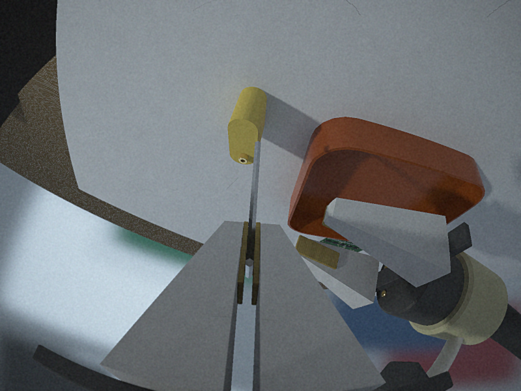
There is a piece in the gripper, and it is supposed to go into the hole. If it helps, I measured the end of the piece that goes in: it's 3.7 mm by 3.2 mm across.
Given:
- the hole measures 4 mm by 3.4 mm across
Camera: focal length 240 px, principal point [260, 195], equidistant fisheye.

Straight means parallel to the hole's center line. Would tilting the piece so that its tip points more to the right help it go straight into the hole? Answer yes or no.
yes
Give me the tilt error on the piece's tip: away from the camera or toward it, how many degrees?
Away from the camera, 3°
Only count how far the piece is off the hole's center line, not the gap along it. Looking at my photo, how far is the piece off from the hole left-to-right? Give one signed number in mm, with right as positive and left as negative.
+6 mm
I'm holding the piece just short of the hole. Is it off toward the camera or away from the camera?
It's off toward the camera.
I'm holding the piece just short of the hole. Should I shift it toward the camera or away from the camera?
I should shift it away from the camera.
